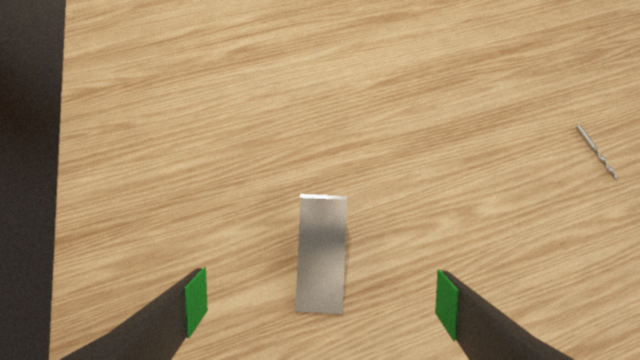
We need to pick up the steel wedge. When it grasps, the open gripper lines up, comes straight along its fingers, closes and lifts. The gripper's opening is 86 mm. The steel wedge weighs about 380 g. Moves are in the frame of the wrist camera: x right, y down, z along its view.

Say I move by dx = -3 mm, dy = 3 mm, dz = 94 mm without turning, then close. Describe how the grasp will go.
The fingers miss it, and close on air.

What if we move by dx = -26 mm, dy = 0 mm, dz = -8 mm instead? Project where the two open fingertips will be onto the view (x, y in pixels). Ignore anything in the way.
[125, 297] and [370, 299]

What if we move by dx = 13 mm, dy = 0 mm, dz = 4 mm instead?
[243, 285] and [466, 288]

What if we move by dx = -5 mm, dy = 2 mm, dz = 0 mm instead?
[194, 294] and [423, 297]

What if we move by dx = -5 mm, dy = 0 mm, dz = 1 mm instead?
[195, 287] and [422, 290]
